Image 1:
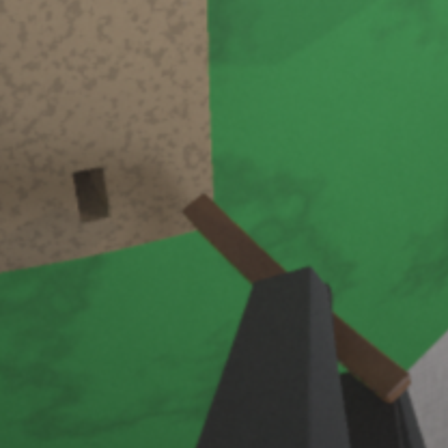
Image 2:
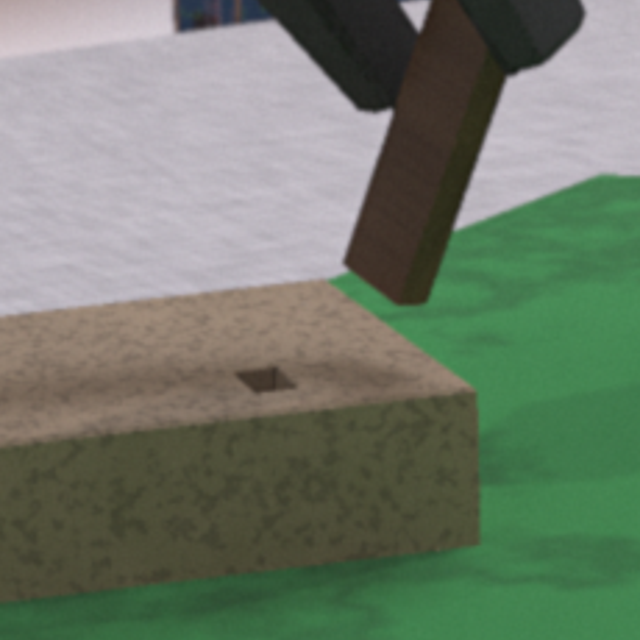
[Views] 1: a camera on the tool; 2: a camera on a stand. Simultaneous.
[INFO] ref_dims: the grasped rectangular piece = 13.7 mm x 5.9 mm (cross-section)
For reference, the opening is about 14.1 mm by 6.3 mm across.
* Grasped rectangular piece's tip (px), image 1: (200,212)
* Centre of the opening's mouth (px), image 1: (91,196)
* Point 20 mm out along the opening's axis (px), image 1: (125,263)
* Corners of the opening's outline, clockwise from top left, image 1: (72,173), (103,167), (110,218), (80,224)
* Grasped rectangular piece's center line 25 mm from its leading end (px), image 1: (292,300)
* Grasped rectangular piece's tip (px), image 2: (383,285)
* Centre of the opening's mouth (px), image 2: (265,379)
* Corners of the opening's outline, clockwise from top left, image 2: (233,371), (274,366), (299,388), (256,393)
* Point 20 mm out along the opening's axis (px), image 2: (259,244)
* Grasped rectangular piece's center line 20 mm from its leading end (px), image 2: (426,159)
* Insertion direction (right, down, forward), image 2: [0.10, 0.95, 0.31]
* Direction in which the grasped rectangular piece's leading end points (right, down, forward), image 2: [-0.19, 0.84, 0.51]
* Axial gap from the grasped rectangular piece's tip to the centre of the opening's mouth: 11.9 mm
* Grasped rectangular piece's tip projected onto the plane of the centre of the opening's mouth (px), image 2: (385,365)
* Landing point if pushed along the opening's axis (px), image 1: (177,176)

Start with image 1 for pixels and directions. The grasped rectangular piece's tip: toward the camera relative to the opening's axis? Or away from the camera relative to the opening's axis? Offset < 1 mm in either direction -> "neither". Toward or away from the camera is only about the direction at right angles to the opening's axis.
Away

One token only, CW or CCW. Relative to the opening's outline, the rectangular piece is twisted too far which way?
CCW

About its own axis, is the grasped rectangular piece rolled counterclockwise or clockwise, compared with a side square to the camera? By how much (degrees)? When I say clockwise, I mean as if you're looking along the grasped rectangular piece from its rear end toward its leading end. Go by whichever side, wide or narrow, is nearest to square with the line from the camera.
Clockwise, 3°

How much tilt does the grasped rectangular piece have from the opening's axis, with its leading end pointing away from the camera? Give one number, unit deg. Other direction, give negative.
-19

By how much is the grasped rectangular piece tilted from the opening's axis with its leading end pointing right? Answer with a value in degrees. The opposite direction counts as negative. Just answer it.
-11

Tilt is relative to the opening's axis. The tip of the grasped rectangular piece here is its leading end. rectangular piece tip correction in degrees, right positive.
11

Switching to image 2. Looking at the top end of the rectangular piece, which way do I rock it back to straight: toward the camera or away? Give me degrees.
Away from the camera, 10°

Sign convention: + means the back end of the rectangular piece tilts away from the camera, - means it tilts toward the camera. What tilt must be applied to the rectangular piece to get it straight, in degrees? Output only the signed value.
+10
